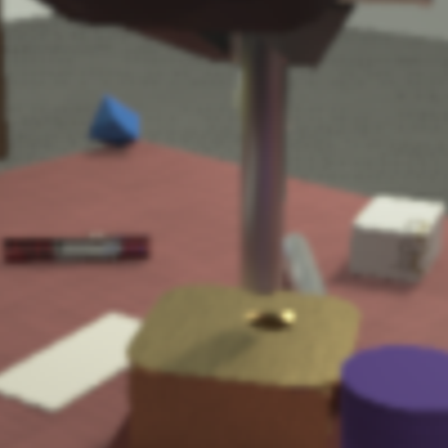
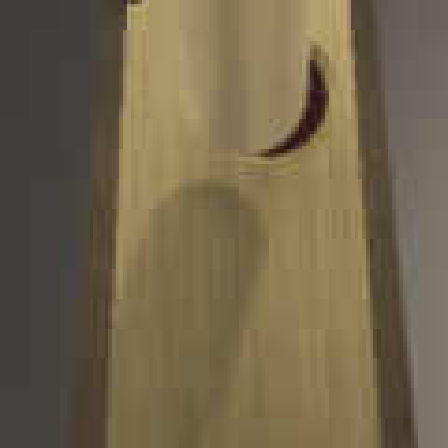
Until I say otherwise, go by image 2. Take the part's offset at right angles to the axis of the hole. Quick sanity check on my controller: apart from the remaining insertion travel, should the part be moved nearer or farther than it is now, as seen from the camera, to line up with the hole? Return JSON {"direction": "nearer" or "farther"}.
{"direction": "farther"}
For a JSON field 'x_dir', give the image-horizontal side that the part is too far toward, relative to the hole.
left
